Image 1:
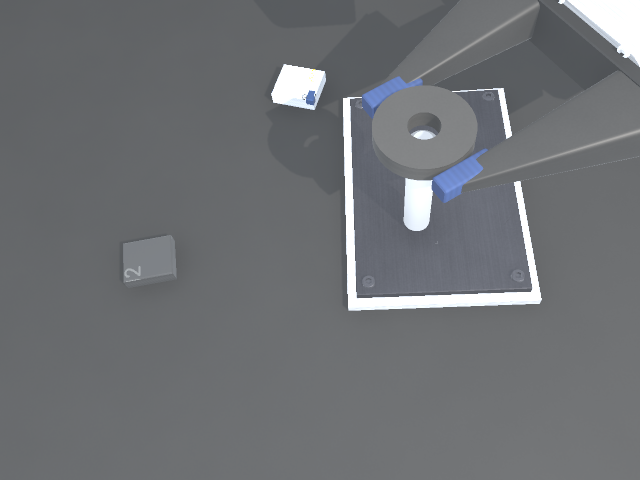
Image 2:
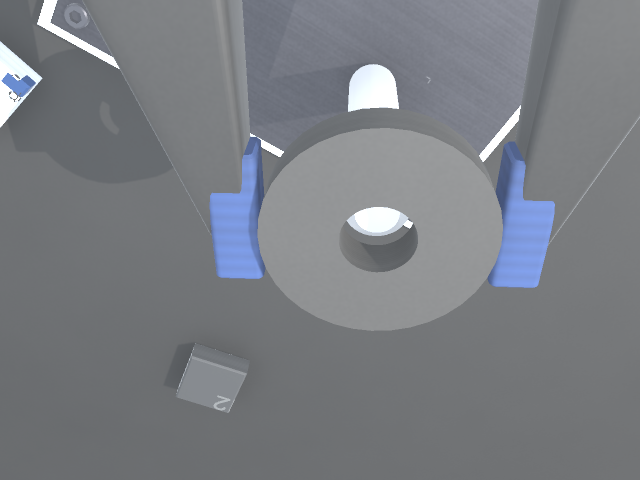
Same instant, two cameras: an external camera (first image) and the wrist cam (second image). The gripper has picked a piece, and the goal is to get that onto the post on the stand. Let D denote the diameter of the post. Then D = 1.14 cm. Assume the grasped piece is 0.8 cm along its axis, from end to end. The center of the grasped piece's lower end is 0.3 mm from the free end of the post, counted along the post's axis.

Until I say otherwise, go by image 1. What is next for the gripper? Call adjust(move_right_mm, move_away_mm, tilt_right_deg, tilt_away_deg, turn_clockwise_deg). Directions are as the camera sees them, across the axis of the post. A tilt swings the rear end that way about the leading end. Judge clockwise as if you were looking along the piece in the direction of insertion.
adjust(0.0, 0.0, 0, 0, 0)
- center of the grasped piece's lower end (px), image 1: (423, 138)
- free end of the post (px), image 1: (423, 139)
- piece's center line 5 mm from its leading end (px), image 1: (423, 130)
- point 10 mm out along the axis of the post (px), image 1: (424, 121)
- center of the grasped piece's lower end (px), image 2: (377, 214)
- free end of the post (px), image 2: (377, 213)
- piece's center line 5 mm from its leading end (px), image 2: (377, 231)
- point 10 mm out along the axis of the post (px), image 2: (378, 248)
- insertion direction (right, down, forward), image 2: [0.06, -0.56, 0.83]
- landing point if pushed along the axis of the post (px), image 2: (377, 213)
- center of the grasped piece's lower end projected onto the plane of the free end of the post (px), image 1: (423, 139)
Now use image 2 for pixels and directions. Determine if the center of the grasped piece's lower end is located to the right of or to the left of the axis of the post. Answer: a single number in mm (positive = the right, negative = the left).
0.0
